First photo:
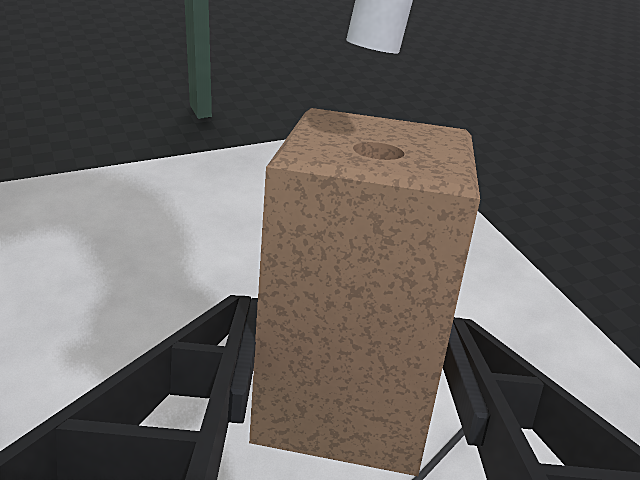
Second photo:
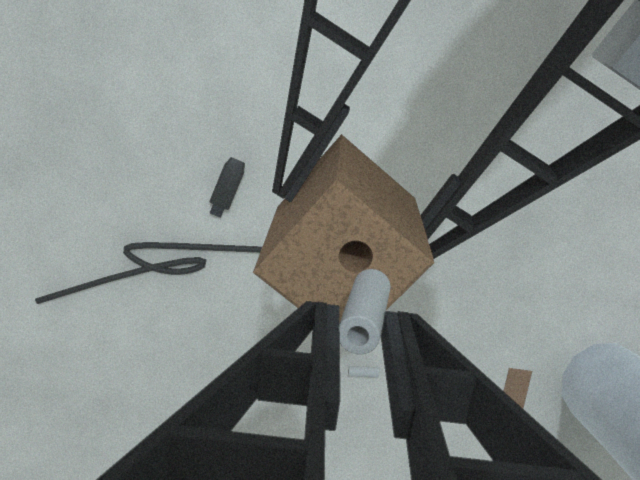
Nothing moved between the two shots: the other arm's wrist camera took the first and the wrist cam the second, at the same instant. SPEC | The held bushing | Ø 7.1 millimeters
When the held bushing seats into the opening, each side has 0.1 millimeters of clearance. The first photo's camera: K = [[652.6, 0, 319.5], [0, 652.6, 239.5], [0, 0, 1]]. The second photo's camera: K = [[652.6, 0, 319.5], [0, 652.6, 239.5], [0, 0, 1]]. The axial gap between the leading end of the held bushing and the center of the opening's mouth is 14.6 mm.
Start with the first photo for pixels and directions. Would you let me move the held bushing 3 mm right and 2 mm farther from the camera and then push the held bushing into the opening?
Not yet. Swing the held bushing's rear end 7° left and 4° closer to the camera, pivoting on its tip. Then make that move, and guide it straight in.

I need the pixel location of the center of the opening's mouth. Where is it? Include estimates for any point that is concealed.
[378, 150]

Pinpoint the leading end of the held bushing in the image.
[372, 46]

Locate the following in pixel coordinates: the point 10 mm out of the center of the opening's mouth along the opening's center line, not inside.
[388, 81]

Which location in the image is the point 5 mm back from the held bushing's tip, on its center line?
[382, 6]

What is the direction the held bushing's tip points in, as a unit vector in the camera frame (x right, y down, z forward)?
[-0.22, 0.89, 0.39]

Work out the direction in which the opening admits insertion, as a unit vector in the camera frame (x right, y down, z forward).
[-0.09, 0.89, 0.45]

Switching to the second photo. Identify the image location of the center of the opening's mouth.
[355, 256]

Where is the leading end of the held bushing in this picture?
[372, 286]

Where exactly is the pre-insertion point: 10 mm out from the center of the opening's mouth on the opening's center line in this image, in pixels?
[355, 274]

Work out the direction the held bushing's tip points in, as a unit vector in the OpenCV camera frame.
[0.18, -0.32, 0.93]

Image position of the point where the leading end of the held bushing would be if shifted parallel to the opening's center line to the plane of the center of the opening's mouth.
[370, 258]

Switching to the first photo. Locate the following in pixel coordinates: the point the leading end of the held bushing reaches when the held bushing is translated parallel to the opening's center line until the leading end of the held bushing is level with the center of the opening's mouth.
[359, 152]

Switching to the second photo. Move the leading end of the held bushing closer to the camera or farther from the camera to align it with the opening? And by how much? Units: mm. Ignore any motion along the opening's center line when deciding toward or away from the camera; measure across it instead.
0 mm

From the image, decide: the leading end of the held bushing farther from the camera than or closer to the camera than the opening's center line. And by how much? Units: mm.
0 mm
